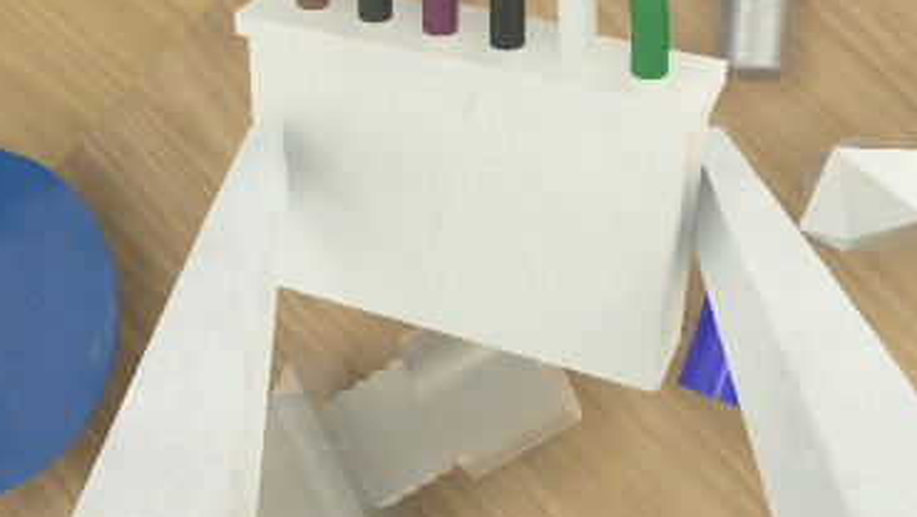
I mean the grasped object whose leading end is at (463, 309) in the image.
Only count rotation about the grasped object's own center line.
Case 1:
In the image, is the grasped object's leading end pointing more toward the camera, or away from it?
Away
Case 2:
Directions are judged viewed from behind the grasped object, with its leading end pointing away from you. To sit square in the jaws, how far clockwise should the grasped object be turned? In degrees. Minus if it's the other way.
-25
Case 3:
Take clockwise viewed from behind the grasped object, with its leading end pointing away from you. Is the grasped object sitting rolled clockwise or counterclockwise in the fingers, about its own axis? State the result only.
Clockwise
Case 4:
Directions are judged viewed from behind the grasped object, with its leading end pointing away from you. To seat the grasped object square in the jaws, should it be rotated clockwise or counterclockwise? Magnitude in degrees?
Counterclockwise, 25°
